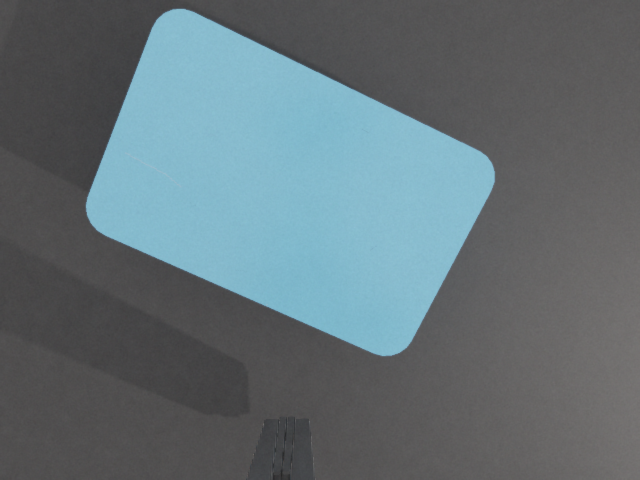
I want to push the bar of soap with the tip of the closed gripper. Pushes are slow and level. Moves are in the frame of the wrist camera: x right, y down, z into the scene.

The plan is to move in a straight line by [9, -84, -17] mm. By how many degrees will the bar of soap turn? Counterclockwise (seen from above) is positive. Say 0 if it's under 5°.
31

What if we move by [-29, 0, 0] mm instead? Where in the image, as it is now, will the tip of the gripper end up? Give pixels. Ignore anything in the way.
[192, 442]
